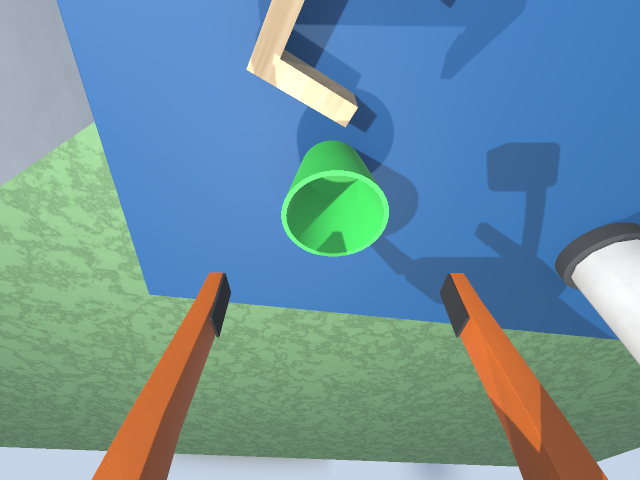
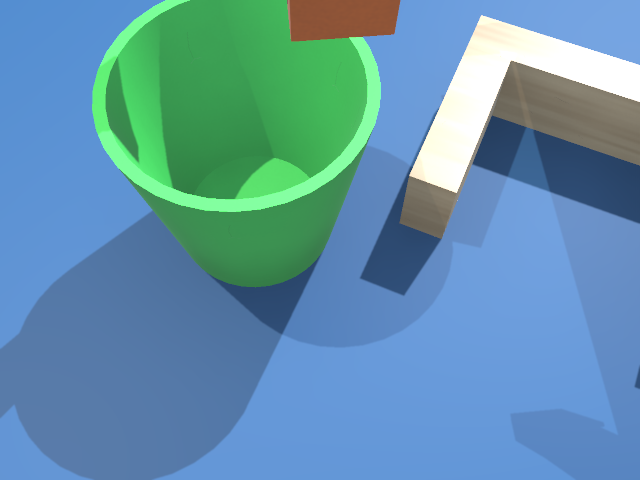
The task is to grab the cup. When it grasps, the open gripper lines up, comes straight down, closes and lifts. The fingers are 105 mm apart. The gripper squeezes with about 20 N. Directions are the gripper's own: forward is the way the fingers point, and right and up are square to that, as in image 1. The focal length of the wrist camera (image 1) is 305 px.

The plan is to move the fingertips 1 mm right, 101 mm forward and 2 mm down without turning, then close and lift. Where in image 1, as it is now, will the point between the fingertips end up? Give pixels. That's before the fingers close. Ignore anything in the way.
(330, 179)

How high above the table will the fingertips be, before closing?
48 mm

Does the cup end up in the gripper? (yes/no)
yes
